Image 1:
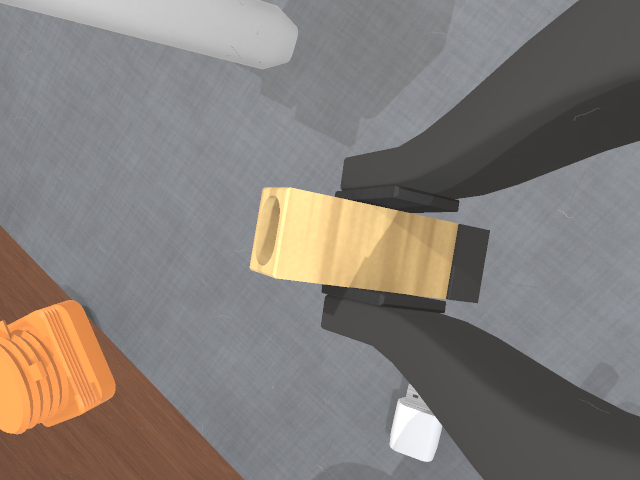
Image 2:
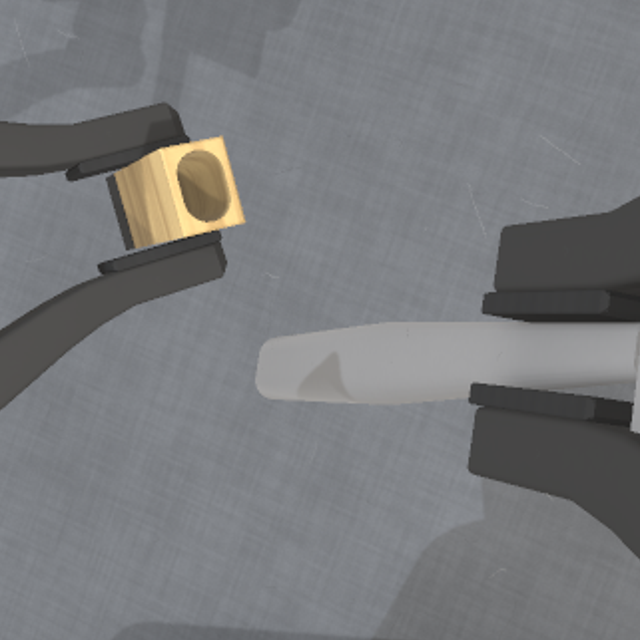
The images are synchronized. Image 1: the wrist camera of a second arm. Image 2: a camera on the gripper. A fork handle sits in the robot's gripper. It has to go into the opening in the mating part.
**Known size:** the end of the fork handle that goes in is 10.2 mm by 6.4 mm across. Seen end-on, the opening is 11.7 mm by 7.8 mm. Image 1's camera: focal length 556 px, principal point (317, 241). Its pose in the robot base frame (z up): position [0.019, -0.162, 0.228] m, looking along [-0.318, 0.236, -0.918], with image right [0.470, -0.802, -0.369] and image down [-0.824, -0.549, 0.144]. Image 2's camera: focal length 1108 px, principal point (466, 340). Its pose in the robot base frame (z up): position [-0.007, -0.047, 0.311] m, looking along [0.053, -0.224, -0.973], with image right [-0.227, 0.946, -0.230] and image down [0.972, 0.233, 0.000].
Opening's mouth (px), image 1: (267, 230)
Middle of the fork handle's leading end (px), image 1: (290, 44)
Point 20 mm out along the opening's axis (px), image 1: (144, 209)
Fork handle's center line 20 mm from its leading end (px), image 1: (172, 10)
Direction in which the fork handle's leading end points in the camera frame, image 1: [0.86, 0.07, 0.51]
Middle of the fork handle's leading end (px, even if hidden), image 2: (269, 368)
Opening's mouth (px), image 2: (204, 186)
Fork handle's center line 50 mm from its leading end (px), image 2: (379, 363)
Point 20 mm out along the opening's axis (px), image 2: (241, 172)
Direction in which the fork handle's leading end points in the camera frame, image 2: [-0.43, 0.03, 0.90]
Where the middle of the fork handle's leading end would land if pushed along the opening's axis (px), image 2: (268, 368)
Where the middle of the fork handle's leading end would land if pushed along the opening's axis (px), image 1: (292, 44)
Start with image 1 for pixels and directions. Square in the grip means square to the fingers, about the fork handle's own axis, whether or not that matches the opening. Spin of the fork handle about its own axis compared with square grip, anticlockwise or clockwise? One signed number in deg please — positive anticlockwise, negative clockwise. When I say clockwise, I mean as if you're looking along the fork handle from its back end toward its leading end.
-1
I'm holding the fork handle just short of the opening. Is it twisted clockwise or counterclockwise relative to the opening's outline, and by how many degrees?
Clockwise, 26 degrees.
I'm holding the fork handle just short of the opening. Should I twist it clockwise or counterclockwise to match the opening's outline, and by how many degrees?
Counterclockwise, 26 degrees.
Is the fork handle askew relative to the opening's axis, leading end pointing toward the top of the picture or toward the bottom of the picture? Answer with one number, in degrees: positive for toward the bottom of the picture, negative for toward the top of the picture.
-4
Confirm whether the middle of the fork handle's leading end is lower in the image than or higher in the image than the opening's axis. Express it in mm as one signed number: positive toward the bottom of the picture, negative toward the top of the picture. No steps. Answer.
-30.6
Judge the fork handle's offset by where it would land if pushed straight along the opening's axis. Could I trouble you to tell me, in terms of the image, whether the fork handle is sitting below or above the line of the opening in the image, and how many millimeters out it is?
Above, 30.6 mm
